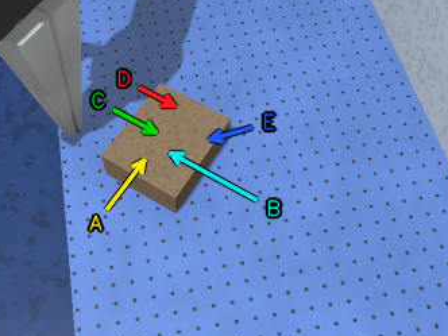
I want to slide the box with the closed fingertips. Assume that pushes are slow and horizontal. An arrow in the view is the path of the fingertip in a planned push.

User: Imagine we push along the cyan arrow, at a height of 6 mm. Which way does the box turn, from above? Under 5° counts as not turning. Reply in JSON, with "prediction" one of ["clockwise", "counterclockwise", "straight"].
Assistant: {"prediction": "straight"}
